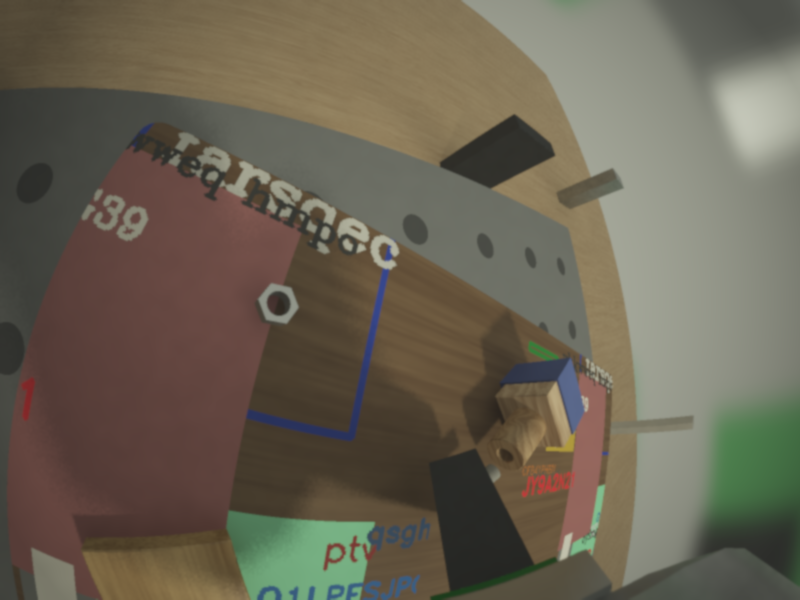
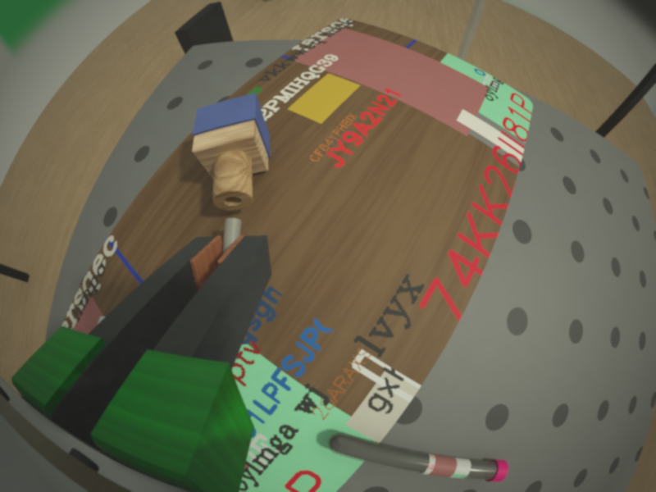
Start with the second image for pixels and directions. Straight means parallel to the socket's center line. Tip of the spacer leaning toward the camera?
Yes

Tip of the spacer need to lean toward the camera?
No

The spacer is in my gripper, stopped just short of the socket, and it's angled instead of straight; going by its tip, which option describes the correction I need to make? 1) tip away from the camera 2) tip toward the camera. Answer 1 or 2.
1

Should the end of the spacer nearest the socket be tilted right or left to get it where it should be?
left

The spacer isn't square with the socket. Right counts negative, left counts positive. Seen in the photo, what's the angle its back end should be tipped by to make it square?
-6°
